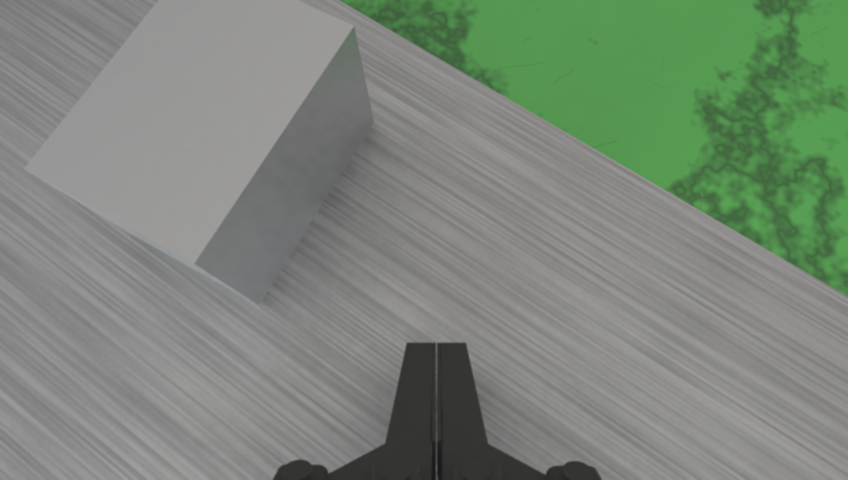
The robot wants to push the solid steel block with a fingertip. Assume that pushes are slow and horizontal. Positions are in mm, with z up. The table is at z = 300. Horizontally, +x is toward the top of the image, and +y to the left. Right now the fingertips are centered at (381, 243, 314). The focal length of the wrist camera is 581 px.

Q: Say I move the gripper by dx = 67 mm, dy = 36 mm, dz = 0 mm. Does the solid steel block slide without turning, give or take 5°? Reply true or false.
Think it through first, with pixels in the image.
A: The push goes from (436, 372) to (299, 115).
In the image, it goes mostly up.
The center of mass is at (229, 141). Projected to the push's height, it's at (238, 153).
The push's line passes right of the center of mass.
Pushing up, right of the center of mass, turns it counterclockwise.
Answer: false
